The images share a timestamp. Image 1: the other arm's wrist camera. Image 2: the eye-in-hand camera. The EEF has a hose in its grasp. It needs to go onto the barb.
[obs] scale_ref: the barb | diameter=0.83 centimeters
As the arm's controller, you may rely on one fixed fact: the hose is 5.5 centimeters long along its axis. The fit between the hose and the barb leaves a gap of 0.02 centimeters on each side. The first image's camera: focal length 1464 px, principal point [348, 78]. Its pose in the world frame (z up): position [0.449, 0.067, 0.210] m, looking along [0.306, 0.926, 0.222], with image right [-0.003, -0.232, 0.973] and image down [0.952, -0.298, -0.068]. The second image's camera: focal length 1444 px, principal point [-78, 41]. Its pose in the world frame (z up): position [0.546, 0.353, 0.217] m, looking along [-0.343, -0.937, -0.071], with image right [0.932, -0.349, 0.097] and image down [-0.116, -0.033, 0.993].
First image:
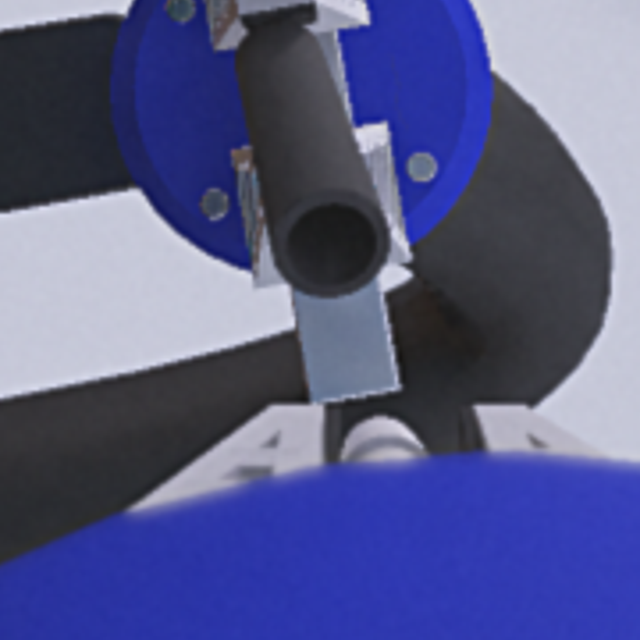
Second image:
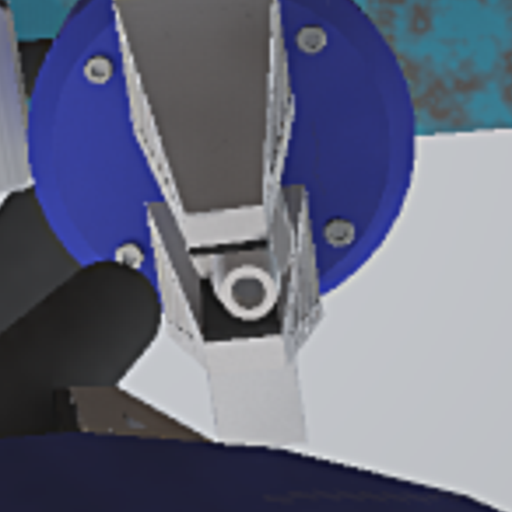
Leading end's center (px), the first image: [332, 245]
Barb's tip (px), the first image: [380, 453]
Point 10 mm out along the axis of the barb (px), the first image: [369, 410]
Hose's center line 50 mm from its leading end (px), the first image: [282, 72]
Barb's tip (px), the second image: [248, 292]
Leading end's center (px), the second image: [111, 309]
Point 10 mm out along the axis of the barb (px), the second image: [252, 316]
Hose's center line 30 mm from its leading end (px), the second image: [34, 385]
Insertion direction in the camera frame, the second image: [0.18, -0.10, 0.98]
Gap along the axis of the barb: 13 mm
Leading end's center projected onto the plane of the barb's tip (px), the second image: [117, 279]
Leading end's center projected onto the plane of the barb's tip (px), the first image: [341, 285]
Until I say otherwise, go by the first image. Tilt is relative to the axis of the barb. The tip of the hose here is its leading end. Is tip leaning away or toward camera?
away
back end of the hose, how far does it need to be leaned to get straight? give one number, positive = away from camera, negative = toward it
+11.1°
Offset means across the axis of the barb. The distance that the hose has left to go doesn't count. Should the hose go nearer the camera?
No
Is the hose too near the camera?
Yes
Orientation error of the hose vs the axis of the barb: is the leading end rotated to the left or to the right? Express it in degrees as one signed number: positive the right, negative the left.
1.1
